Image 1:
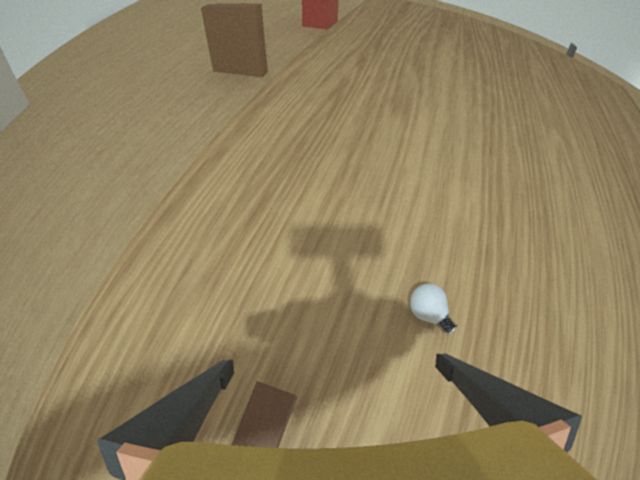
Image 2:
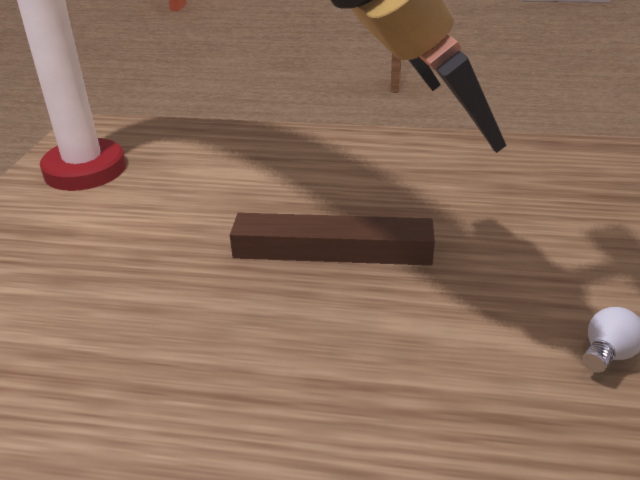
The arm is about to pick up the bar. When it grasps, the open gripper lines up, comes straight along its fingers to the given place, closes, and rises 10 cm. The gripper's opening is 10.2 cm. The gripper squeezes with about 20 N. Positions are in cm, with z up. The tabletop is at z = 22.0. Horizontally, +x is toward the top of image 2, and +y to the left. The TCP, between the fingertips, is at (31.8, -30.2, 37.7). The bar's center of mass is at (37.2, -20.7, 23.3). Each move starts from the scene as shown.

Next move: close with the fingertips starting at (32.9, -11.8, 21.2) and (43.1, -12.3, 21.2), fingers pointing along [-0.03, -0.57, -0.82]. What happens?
A finger hits the table on the way in.

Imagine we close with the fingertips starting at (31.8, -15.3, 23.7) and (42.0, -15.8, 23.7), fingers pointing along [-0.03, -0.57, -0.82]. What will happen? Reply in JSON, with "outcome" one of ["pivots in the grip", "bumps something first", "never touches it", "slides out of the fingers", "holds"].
{"outcome": "holds"}

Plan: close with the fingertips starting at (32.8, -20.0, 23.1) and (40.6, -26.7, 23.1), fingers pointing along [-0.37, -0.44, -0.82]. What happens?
It's held firmly, and lifts cleanly.
